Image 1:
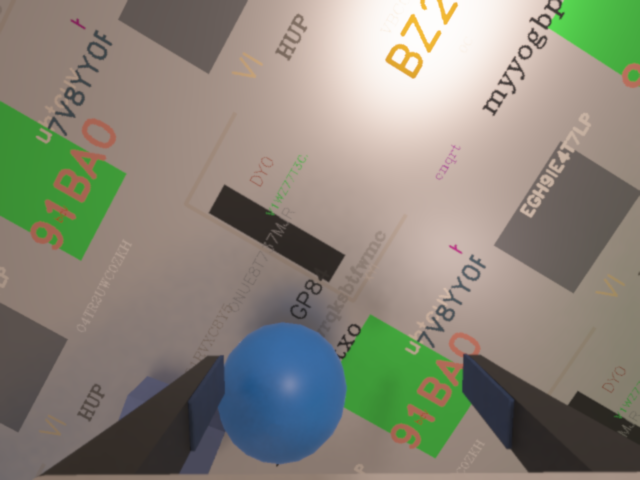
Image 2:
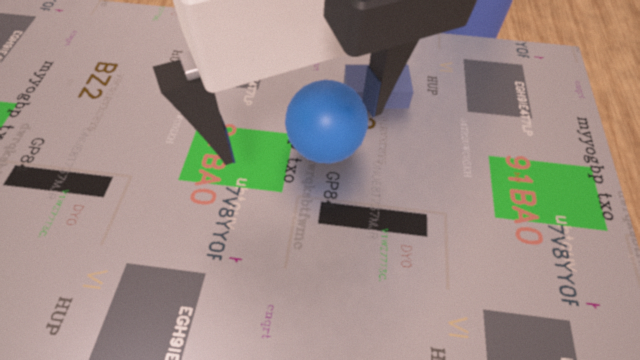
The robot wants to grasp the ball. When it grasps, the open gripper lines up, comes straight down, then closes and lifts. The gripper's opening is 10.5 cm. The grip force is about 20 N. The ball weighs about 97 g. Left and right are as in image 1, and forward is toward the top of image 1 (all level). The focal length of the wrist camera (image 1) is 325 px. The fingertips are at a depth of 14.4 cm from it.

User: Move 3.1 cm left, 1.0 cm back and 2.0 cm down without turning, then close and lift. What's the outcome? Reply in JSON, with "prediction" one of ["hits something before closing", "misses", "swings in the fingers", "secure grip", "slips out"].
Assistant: {"prediction": "secure grip"}

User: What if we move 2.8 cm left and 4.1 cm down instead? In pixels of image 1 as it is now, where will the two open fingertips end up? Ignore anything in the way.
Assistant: (196, 337) and (381, 336)
